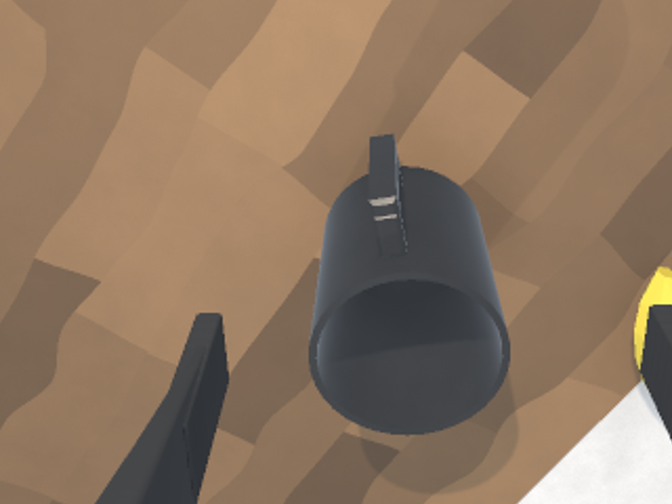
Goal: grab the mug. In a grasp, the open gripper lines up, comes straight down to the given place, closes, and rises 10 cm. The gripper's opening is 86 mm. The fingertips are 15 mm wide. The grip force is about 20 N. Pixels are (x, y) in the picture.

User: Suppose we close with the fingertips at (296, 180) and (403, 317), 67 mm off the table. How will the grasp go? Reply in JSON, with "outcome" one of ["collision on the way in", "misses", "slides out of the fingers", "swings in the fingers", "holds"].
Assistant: {"outcome": "holds"}
